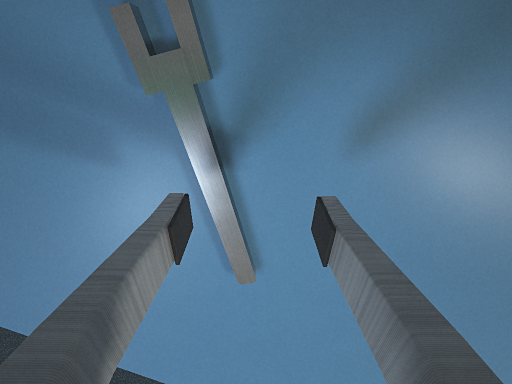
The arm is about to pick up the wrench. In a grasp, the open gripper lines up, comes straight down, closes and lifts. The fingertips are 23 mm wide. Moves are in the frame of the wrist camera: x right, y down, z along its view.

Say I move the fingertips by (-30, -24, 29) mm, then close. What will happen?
It's held firmly, and lifts cleanly.

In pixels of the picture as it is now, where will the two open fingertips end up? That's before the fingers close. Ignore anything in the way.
(159, 172) and (259, 174)

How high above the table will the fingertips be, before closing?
7 mm

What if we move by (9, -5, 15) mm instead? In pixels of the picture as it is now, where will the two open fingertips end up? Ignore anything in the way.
(212, 200) and (321, 202)

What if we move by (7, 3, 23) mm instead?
(212, 212) and (315, 214)

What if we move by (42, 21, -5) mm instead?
(266, 250) and (392, 252)
